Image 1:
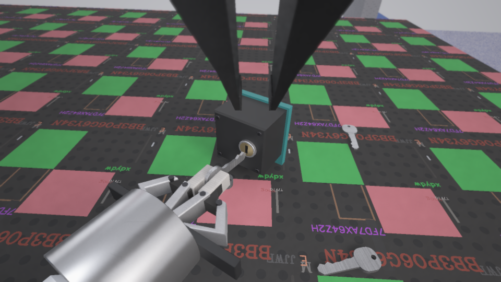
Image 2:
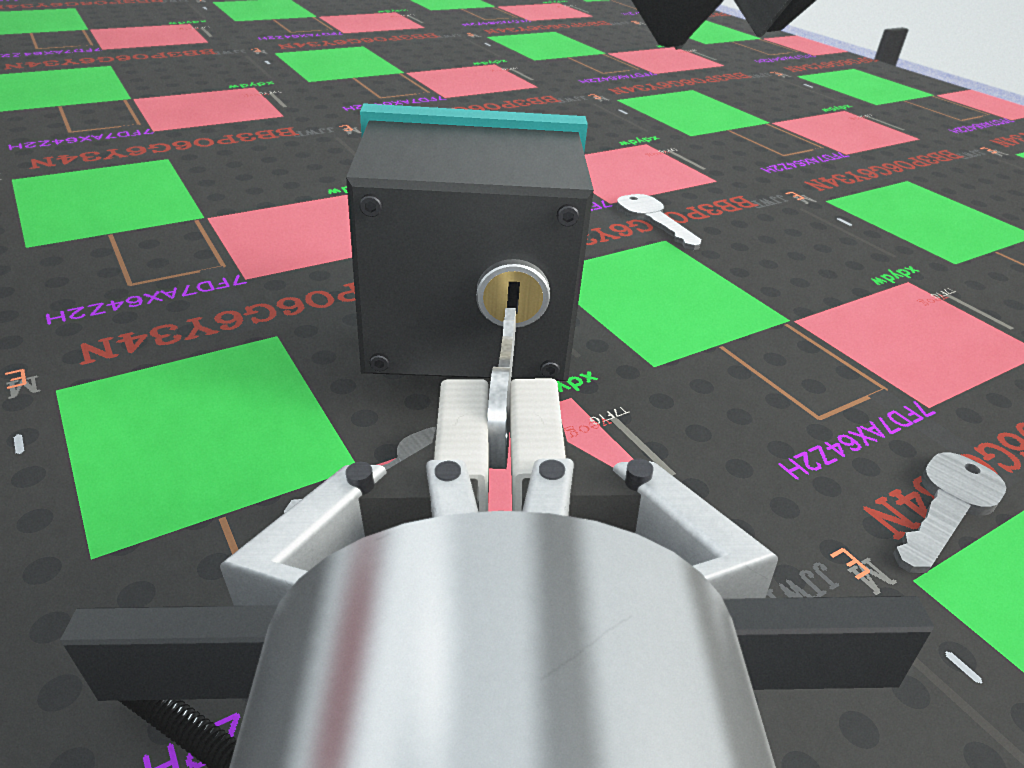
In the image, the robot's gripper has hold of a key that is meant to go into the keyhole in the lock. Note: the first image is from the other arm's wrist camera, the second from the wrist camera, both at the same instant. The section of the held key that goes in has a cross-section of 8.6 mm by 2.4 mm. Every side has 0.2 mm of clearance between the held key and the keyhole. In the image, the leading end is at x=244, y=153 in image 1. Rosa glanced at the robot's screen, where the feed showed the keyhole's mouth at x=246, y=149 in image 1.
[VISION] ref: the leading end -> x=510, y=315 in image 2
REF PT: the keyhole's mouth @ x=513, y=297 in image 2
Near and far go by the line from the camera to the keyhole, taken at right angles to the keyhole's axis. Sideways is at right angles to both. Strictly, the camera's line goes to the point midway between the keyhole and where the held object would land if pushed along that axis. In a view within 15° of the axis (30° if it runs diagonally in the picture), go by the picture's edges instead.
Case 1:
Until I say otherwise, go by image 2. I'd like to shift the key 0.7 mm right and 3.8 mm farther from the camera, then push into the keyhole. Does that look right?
No. That move goes the wrong way. Swing the key's tail end 4° right and 2° farther from the camera, pivoting on its leading end. Turn it 3° clockwise, as seen from its tail end. Shift the key 0.7 mm right and 3.8 mm closer to the camera. Then slide it straight in.
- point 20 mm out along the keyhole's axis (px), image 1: x=233, y=161
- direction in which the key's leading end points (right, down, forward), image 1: [0.60, -0.45, 0.66]
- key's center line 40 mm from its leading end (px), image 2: x=500, y=415
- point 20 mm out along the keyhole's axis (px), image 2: x=515, y=344
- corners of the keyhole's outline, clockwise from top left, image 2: x=508, y=281, x=520, y=281, x=517, y=313, x=506, y=313
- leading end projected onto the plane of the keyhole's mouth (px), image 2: x=510, y=311
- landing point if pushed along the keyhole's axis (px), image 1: x=246, y=152
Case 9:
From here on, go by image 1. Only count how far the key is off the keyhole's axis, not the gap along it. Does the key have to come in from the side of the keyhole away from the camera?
Yes
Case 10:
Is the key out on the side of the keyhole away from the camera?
Yes
